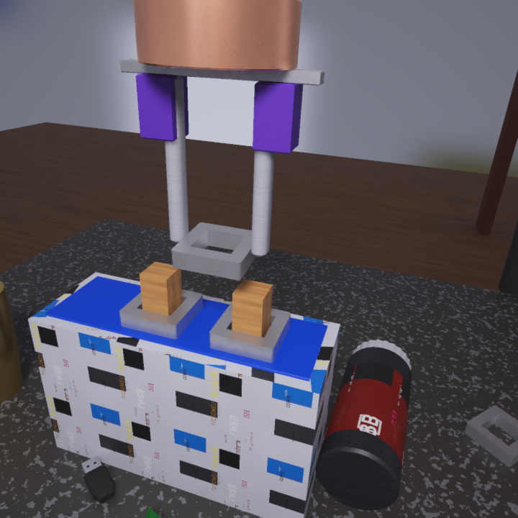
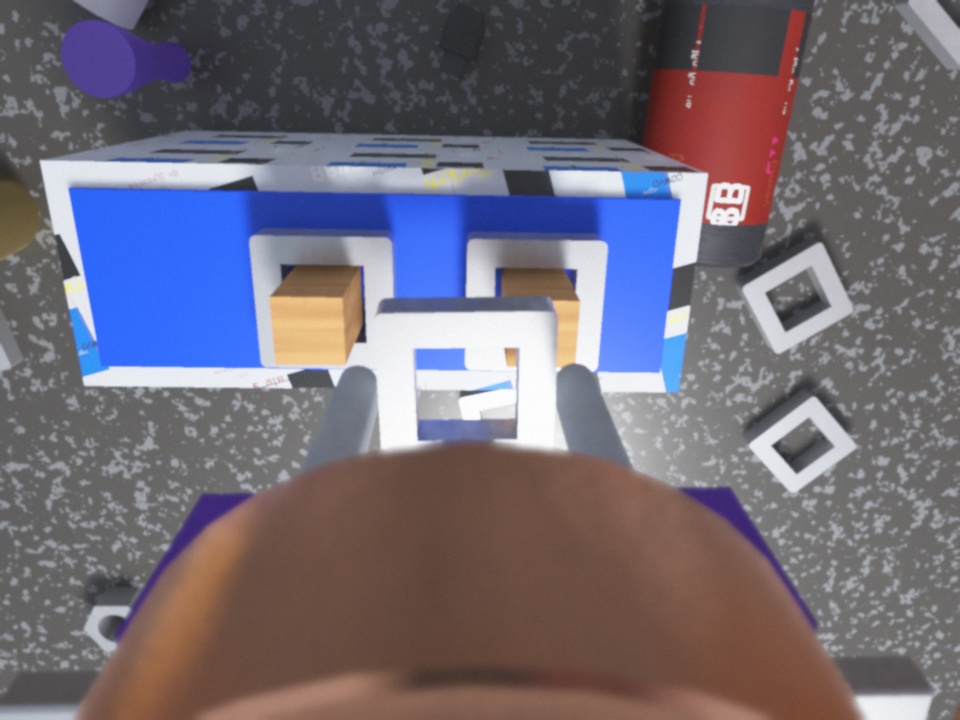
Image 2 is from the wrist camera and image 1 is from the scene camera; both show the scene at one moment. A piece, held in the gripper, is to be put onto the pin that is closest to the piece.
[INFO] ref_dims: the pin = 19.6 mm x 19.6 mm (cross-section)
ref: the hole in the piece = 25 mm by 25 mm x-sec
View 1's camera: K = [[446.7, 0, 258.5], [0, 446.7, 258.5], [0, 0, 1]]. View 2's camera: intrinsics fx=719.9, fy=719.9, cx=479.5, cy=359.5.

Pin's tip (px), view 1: (252, 289)
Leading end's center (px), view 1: (218, 257)
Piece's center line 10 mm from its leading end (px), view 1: (218, 242)
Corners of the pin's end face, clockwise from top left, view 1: (243, 279), (272, 284), (263, 299), (232, 293)
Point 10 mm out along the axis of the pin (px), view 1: (253, 274)
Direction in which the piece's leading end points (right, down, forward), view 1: [-0.04, 0.88, 0.48]
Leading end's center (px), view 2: (466, 375)
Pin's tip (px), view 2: (542, 334)
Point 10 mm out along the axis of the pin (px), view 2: (546, 347)
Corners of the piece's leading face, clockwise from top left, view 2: (377, 297), (552, 295), (546, 445), (387, 448)
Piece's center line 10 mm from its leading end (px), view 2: (466, 393)
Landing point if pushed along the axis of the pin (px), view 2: (466, 348)
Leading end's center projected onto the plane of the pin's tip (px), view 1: (218, 285)
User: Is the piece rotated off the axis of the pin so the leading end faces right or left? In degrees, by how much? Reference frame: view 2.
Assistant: 0°
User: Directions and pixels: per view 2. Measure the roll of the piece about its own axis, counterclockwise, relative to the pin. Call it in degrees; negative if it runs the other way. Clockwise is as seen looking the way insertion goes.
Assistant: 1
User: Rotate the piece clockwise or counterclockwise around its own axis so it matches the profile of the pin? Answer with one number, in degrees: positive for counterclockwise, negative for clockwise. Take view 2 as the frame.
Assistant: -1
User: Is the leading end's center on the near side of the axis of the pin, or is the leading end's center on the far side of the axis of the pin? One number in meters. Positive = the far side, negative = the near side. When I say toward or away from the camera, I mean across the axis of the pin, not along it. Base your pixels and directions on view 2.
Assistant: 0.0004
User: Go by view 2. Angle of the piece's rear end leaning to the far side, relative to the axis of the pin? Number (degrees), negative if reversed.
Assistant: 3
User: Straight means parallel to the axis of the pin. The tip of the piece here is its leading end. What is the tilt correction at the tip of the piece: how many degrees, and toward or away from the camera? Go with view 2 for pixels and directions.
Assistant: 3° away from the camera
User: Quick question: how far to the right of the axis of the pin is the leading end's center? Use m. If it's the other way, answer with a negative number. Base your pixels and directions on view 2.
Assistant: -0.0215
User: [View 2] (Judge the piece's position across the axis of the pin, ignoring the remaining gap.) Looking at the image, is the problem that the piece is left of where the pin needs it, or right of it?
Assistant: It's left of it.
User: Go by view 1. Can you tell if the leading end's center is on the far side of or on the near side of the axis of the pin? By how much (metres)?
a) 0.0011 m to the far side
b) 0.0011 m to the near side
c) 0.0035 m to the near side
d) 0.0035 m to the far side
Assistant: d
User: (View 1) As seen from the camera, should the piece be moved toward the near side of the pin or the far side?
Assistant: near
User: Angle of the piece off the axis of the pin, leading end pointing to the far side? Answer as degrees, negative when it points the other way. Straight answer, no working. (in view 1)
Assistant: 3
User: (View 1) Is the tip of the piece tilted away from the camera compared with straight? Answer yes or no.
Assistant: yes
